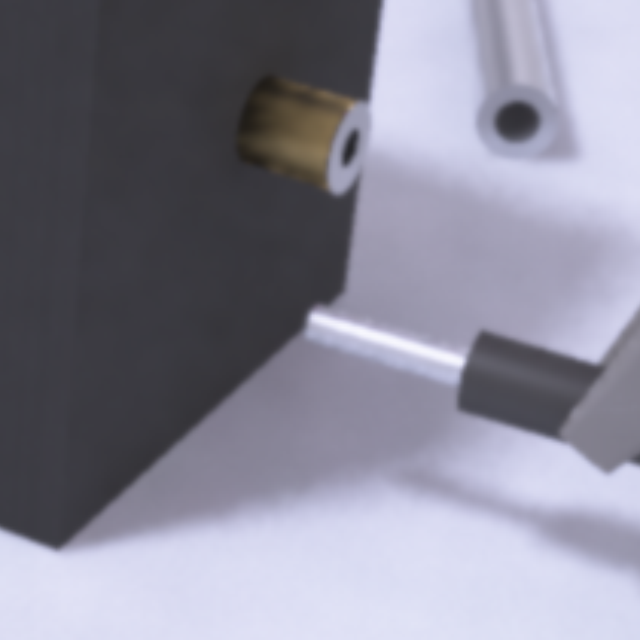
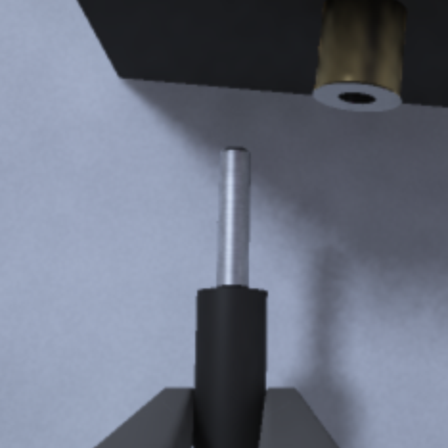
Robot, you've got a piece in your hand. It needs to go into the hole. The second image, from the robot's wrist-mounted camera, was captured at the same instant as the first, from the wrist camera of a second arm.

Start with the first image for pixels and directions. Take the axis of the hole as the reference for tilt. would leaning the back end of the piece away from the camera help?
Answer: no

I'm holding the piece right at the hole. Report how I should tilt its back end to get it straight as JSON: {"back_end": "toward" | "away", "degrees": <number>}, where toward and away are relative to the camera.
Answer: {"back_end": "toward", "degrees": 5}

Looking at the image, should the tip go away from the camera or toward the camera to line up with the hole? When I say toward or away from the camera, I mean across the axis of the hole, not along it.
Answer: Away

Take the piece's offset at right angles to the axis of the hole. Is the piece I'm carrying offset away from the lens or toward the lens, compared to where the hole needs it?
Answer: It's offset toward the lens.

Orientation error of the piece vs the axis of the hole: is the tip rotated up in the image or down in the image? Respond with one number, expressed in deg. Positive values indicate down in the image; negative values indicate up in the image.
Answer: 2

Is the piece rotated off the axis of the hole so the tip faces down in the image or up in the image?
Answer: Down
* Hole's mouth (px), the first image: [350, 148]
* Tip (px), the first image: [308, 321]
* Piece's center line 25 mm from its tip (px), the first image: [535, 390]
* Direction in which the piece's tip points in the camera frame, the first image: [-0.95, -0.27, 0.18]
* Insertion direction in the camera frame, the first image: [-0.92, -0.28, 0.27]
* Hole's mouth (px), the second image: [357, 97]
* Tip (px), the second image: [235, 149]
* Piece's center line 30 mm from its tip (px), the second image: [230, 391]
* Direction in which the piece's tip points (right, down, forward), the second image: [0.00, -0.97, 0.25]
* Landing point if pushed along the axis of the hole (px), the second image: [238, 118]
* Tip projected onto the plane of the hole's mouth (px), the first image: [273, 309]

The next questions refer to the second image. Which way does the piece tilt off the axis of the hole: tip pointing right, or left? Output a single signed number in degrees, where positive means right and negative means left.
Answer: -5

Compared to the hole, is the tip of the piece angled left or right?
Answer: Left.
